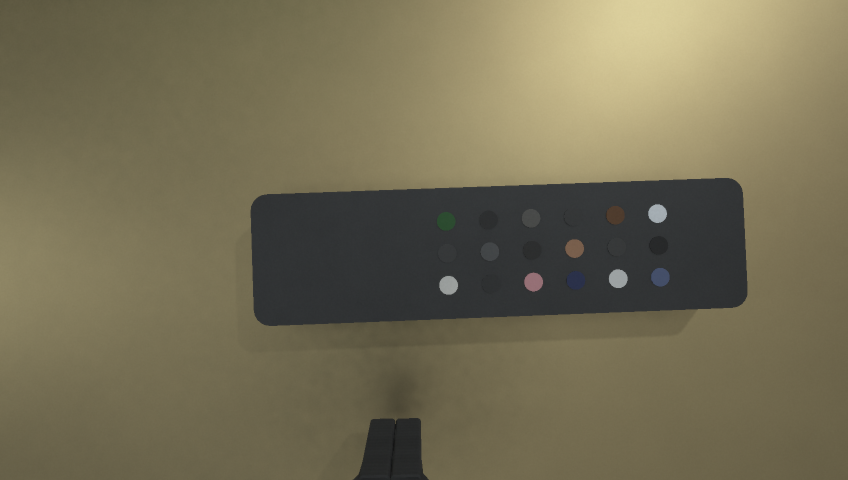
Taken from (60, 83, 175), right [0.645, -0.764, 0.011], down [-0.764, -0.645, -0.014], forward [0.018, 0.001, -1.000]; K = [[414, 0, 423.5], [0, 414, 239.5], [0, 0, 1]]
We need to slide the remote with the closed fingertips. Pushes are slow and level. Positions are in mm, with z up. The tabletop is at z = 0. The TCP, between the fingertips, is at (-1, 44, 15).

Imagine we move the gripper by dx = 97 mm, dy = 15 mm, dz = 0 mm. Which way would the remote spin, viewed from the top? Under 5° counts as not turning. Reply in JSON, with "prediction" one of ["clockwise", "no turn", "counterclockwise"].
{"prediction": "no turn"}

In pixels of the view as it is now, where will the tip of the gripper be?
(526, 216)
